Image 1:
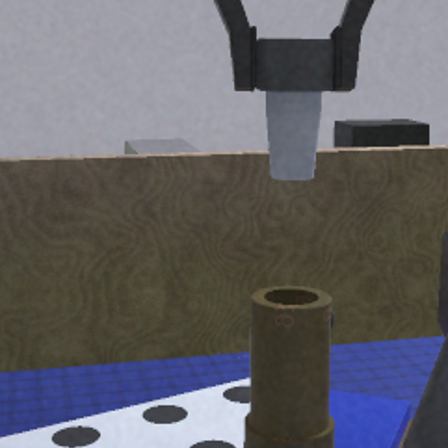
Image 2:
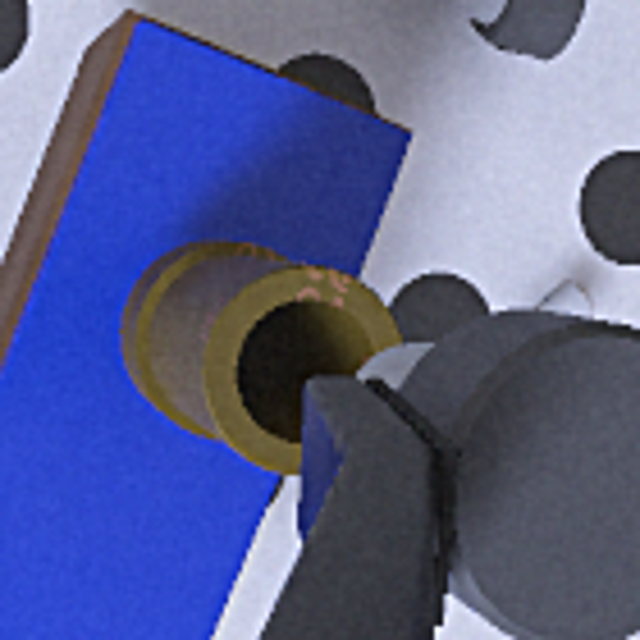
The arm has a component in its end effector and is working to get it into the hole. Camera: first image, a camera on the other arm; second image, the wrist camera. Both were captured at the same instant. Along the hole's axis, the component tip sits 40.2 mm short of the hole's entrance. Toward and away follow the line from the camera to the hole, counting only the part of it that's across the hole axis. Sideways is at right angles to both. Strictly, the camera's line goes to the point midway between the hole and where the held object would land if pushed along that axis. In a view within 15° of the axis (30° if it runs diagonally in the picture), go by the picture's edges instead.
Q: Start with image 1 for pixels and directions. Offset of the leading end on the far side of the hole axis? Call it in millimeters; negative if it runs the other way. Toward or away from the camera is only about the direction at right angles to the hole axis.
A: 0
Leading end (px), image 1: (292, 177)
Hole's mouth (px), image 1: (291, 296)
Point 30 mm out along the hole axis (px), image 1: (292, 208)
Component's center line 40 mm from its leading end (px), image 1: (294, 51)
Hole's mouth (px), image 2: (306, 371)
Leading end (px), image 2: (409, 412)
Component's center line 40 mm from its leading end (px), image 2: (574, 482)
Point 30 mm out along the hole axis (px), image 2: (378, 400)
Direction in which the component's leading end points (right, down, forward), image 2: [-0.06, -0.07, 1.00]
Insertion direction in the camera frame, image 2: [-0.06, -0.07, 1.00]
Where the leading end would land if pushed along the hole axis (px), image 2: (308, 371)
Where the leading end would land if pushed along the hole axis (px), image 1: (290, 296)
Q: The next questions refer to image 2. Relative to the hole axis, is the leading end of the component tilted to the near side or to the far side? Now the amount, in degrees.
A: 0 degrees
